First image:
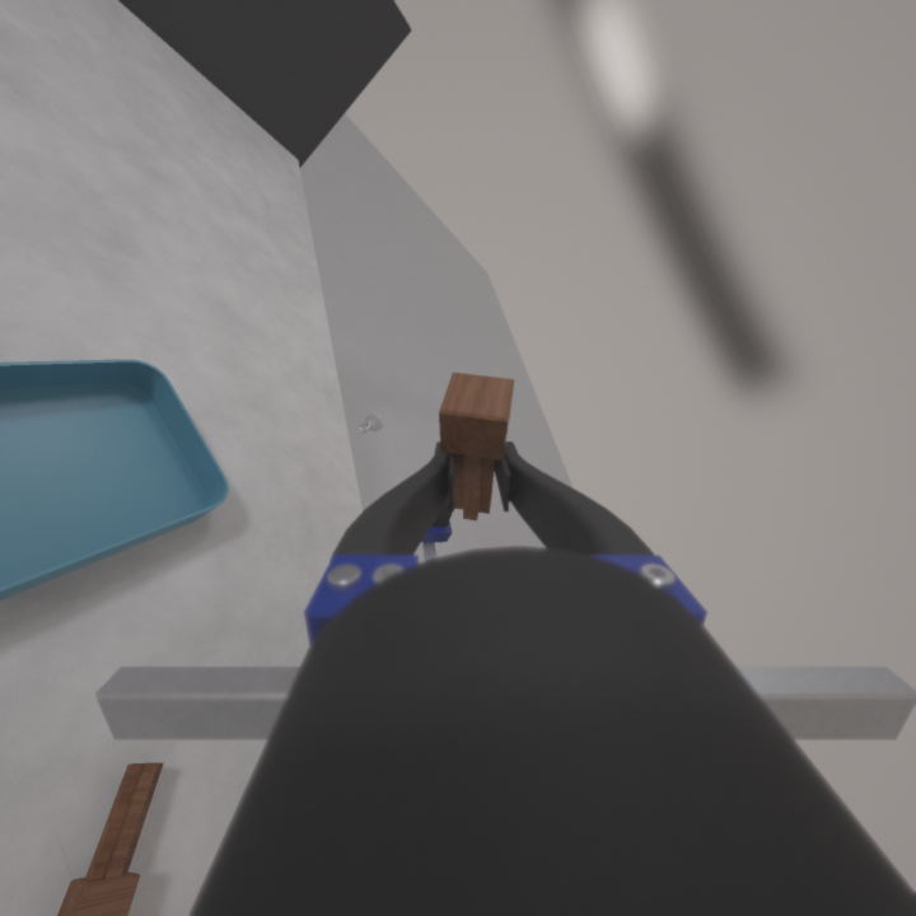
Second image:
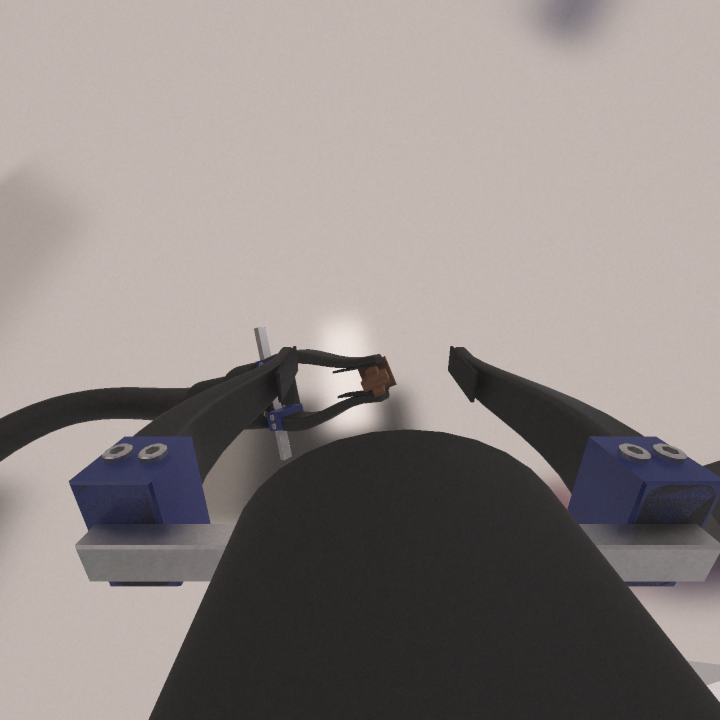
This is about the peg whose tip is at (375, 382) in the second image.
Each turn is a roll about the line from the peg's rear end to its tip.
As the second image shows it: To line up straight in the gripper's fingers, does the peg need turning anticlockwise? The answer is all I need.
no
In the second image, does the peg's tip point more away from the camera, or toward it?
toward
